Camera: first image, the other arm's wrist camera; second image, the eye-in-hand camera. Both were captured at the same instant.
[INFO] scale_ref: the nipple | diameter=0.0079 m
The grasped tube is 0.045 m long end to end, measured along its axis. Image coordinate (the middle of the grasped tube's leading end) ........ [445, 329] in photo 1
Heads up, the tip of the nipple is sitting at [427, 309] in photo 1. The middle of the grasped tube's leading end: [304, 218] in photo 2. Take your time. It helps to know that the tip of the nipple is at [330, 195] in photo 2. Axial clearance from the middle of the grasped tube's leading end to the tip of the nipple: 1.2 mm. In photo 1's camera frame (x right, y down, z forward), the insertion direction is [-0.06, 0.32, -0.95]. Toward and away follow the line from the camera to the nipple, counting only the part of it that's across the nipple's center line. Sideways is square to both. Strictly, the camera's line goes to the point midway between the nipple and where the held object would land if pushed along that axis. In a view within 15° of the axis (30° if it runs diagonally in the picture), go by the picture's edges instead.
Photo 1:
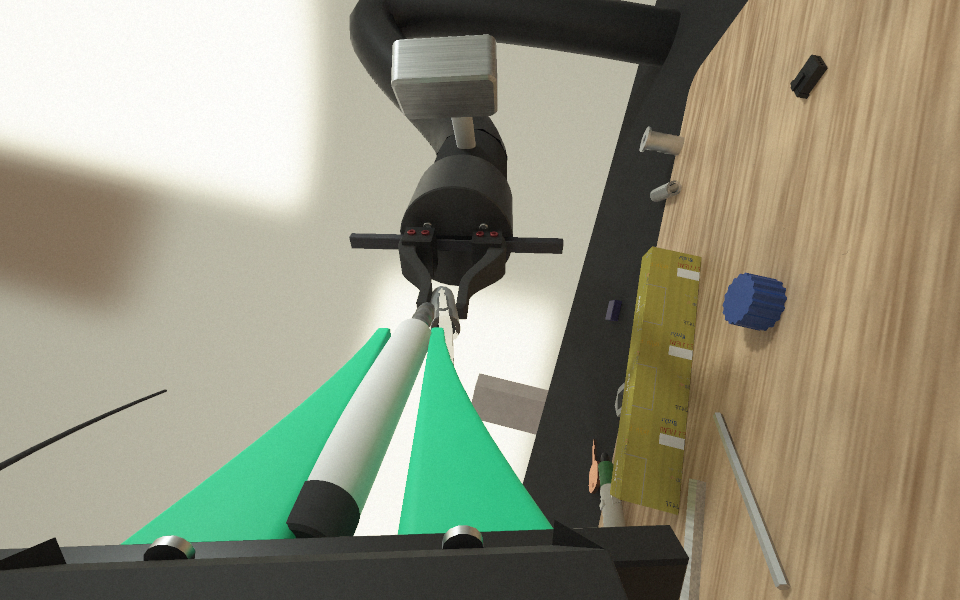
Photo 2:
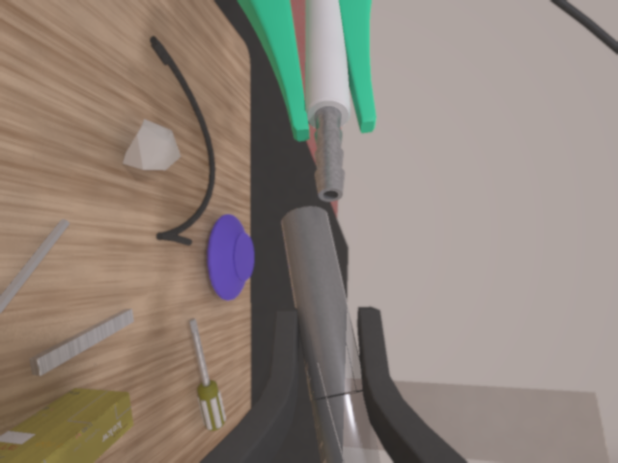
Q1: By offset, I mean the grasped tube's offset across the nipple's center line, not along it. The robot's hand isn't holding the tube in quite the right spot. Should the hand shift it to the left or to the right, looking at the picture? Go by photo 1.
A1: It should shift it to the left.
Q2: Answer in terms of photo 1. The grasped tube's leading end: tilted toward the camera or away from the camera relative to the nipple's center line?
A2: Toward
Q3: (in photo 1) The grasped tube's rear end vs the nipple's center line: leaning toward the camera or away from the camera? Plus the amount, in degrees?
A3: 6° away
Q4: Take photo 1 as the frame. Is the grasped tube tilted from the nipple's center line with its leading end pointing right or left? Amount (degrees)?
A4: 8° right
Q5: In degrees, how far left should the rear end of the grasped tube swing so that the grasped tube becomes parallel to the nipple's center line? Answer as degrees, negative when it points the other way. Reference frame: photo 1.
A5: -8
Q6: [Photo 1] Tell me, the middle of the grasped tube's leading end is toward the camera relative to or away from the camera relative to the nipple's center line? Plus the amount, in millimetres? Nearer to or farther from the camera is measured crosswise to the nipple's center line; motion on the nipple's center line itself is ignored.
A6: 6 mm away
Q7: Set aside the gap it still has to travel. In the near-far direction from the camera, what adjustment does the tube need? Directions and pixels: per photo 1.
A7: Move it nearer the camera.
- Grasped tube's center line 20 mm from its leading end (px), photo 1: [444, 314]
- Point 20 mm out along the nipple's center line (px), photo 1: [435, 294]
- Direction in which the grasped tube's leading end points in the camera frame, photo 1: [0.12, 0.28, -0.95]
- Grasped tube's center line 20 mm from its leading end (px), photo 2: [317, 287]
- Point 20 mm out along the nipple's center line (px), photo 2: [333, 268]
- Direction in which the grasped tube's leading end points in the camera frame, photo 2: [-0.17, -0.88, 0.44]
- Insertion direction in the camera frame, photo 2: [0.00, -0.88, 0.48]
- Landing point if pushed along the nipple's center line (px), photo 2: [304, 214]
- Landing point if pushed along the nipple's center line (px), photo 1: [445, 330]
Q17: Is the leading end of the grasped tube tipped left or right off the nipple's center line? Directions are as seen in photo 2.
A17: Left
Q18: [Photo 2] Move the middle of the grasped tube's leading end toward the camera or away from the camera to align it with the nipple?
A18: Toward
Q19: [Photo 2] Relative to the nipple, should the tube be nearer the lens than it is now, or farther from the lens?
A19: Nearer
